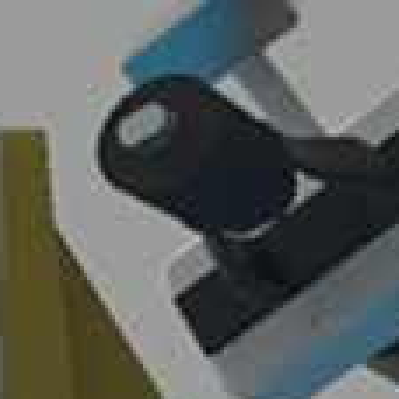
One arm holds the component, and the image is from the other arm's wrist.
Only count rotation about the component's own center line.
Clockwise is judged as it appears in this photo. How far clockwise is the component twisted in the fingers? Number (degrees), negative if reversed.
10
